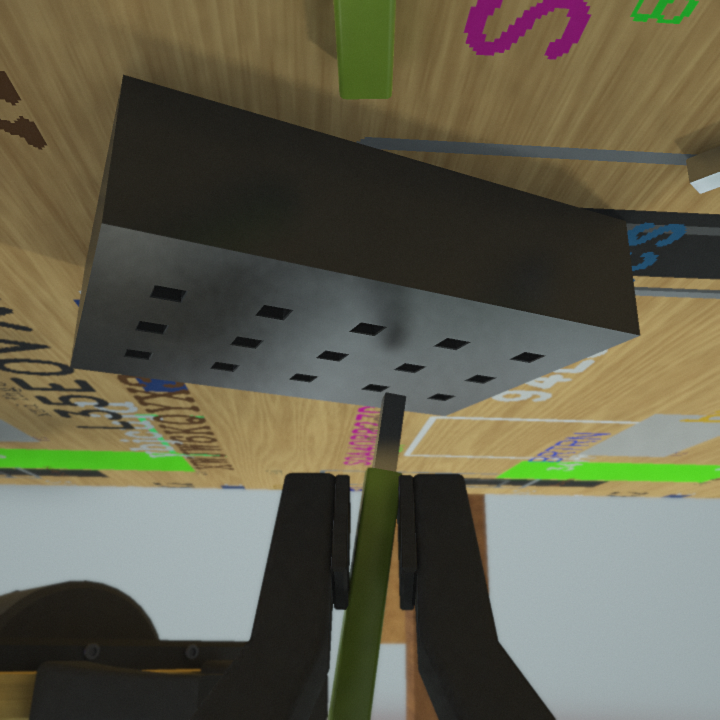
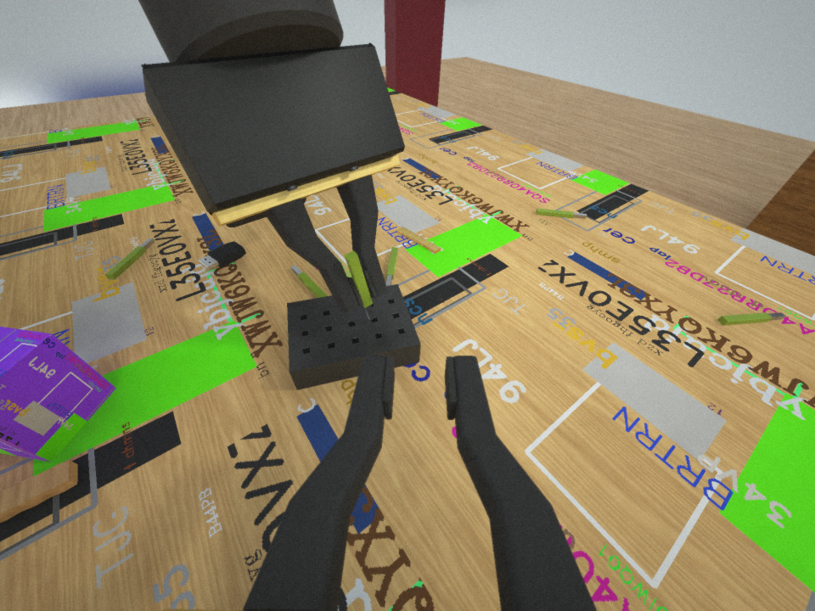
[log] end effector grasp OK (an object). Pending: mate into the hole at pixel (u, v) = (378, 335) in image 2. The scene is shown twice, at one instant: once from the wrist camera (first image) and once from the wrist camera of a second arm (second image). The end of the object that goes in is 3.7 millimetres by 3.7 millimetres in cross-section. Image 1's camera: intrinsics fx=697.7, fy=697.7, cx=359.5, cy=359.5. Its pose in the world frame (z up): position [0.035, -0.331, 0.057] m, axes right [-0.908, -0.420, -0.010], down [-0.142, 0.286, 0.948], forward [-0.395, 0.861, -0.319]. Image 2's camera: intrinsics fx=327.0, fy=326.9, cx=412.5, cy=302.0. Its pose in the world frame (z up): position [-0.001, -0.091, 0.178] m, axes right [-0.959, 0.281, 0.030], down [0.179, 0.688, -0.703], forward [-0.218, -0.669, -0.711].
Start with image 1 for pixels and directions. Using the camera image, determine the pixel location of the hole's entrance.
[375, 388]
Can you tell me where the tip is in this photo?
[394, 397]
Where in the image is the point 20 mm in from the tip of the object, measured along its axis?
[377, 513]
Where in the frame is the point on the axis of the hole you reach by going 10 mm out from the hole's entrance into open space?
[375, 440]
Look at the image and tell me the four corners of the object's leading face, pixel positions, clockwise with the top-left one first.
[385, 391], [406, 395], [402, 402], [382, 398]
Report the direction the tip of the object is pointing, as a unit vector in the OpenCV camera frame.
[0.15, -0.92, 0.37]
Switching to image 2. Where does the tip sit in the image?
[371, 317]
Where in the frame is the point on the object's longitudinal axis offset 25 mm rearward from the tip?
[362, 290]
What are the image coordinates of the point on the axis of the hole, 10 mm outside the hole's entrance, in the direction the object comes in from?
[378, 324]
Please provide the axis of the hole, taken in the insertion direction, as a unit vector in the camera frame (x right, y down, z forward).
[-0.03, 0.70, 0.71]
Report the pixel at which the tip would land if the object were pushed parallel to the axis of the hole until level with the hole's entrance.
[372, 322]
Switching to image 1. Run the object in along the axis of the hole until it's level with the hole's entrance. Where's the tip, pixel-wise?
[393, 370]
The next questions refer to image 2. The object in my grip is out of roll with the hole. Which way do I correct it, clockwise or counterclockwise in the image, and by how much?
Clockwise, by 18°.
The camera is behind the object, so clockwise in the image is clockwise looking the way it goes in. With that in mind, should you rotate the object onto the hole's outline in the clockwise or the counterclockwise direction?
Rotate it in the clockwise direction.
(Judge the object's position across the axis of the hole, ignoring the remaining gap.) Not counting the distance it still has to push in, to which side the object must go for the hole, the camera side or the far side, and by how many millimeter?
To the camera side, 11 mm.
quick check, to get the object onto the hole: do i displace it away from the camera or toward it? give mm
toward the camera, 11 mm
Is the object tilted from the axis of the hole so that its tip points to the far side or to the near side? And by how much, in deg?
1 degree to the far side
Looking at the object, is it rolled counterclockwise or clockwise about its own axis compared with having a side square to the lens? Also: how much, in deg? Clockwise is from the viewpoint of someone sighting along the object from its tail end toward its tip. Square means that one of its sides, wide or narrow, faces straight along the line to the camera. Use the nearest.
Hard to tell from this view: somewhere between 14 degrees clockwise and 37 degrees counterclockwise. A closer look or another angle would help.
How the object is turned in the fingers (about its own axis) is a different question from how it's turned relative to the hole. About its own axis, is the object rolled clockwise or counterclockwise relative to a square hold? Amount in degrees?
8 degrees clockwise
